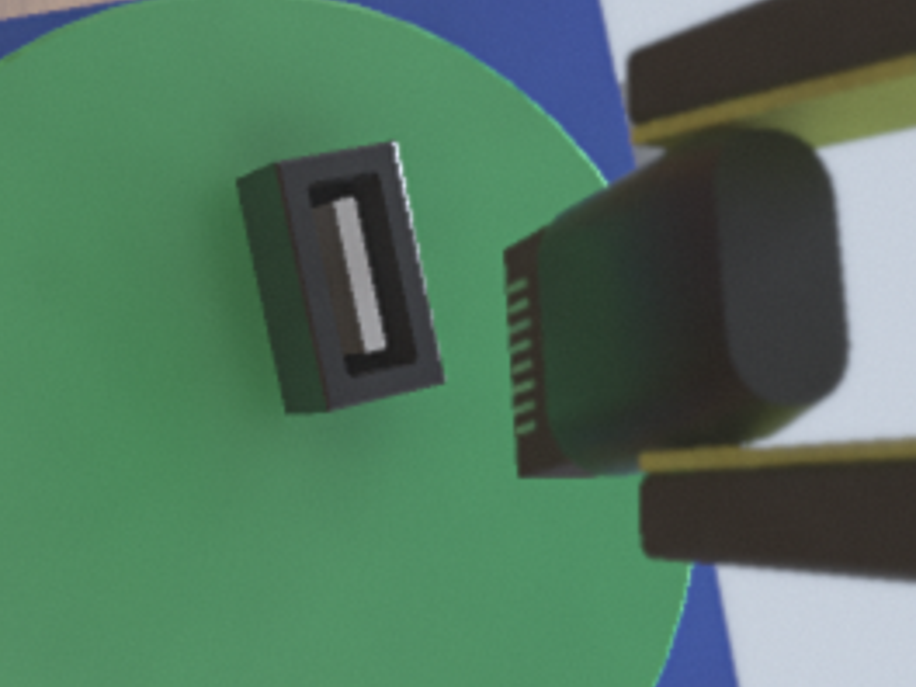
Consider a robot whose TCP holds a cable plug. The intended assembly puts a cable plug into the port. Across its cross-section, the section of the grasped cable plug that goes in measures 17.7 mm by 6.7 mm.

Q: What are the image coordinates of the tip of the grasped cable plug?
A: x=548, y=363
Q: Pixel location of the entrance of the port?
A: x=363, y=273
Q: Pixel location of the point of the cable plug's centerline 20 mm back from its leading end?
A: x=679, y=308
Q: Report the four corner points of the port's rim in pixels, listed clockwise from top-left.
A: x=306, y=183, x=378, y=169, x=419, y=363, x=348, y=380
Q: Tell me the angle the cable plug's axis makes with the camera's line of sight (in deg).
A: 28
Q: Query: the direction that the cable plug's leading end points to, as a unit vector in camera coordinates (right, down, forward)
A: [-0.44, 0.11, 0.89]
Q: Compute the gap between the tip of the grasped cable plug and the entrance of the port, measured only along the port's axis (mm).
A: 32.4
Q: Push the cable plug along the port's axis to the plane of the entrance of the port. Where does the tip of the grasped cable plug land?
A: x=382, y=379
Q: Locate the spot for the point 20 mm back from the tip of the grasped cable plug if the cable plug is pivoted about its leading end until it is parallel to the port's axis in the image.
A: x=691, y=350
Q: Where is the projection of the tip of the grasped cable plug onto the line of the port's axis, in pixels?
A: x=525, y=235
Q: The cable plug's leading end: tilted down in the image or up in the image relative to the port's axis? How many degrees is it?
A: 8 degrees down
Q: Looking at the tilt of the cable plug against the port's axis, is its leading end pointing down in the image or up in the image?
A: down
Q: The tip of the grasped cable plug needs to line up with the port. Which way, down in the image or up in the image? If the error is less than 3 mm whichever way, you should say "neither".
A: up
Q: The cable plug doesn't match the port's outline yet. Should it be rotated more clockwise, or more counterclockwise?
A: It should be rotated more counterclockwise.
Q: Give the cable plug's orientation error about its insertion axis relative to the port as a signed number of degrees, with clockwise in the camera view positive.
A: 13°
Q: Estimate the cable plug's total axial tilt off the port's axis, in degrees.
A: 8
